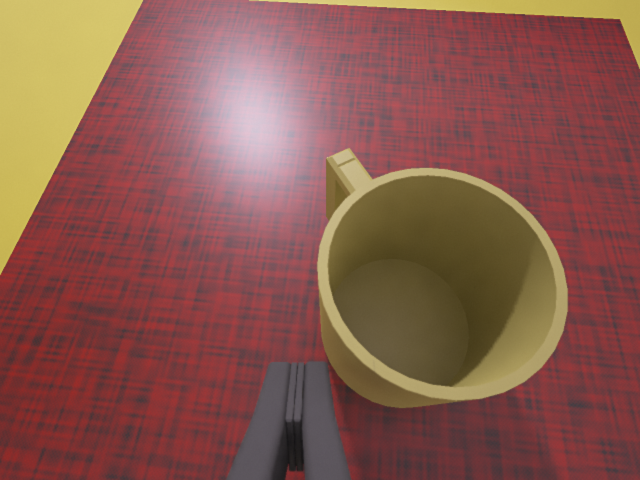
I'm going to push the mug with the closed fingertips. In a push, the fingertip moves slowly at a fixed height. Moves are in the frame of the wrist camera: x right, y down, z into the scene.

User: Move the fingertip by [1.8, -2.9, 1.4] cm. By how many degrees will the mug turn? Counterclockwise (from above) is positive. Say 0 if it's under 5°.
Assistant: -15
